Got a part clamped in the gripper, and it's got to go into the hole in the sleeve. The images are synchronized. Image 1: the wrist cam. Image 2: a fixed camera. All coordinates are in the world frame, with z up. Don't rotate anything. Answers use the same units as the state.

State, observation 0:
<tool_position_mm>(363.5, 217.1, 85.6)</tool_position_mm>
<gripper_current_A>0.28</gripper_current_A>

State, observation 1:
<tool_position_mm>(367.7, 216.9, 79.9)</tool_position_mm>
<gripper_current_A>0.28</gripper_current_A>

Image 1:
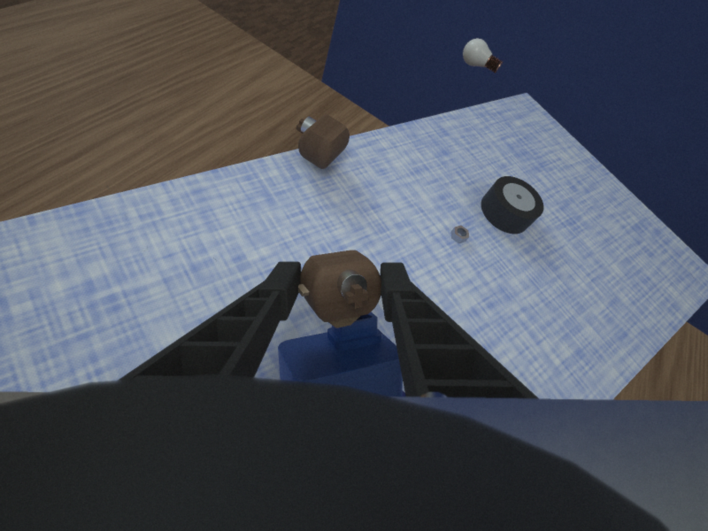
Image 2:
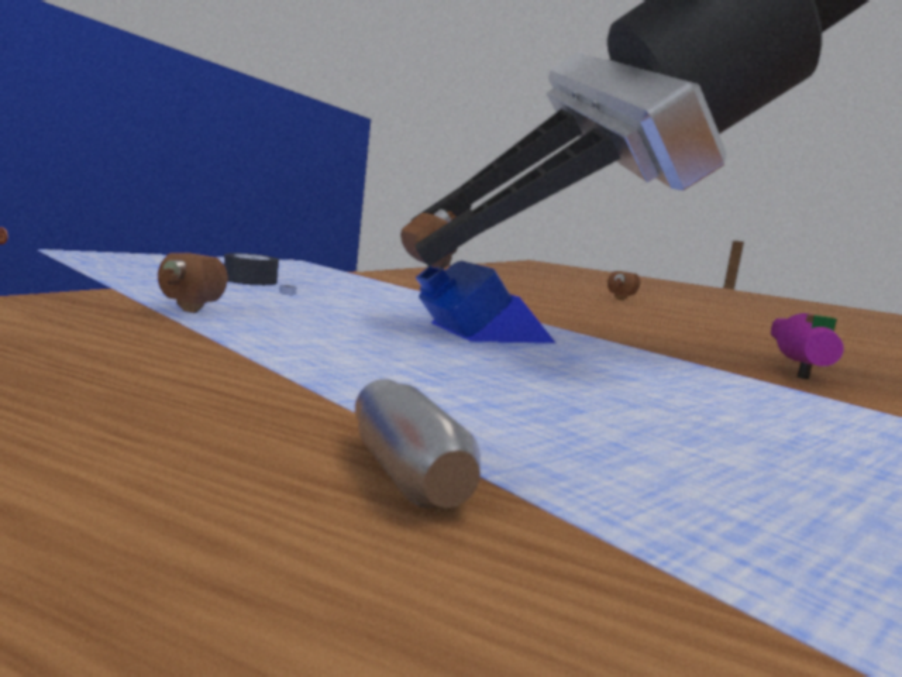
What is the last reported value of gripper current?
0.28 A
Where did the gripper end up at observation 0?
(363.5, 217.1, 85.6)
